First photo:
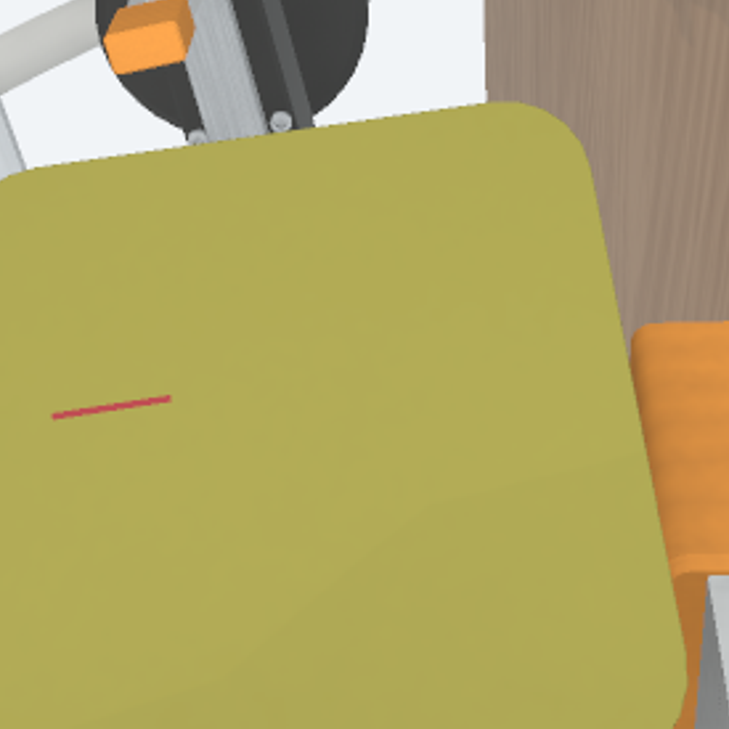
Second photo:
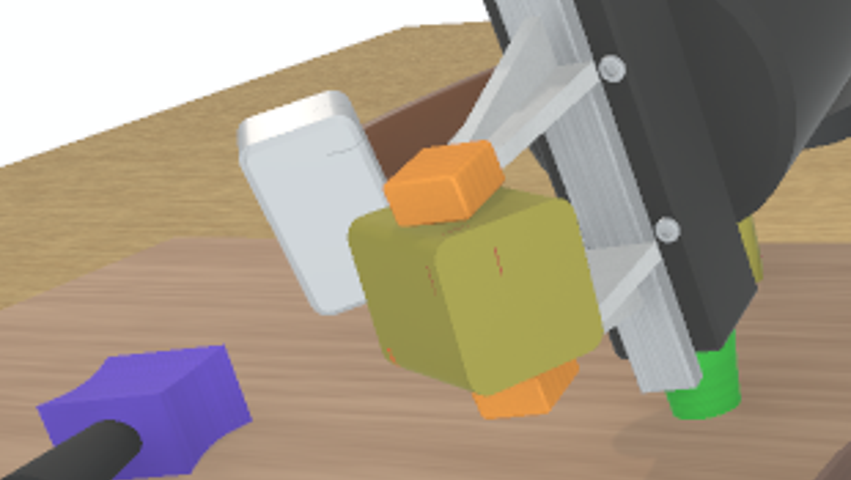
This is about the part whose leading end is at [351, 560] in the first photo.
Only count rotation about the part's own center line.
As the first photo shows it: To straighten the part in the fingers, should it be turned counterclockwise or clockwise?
clockwise
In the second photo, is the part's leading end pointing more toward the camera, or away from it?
toward
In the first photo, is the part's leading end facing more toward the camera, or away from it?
away
